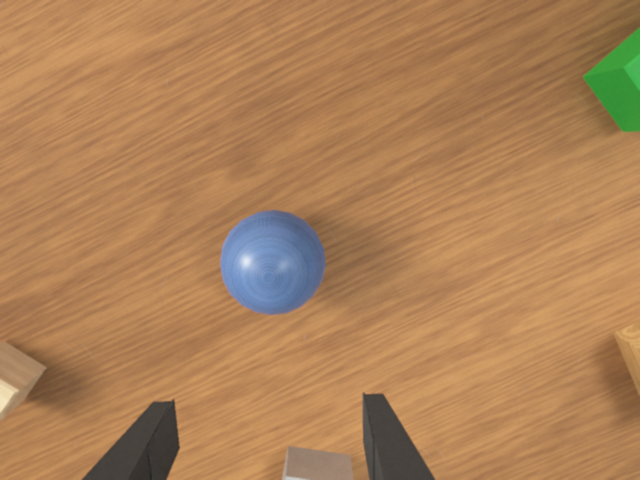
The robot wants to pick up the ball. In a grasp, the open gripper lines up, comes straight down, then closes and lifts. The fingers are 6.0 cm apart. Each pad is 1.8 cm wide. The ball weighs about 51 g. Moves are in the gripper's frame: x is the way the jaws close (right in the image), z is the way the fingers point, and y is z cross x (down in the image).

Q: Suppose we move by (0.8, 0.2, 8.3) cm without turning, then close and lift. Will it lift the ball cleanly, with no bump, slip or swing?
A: No
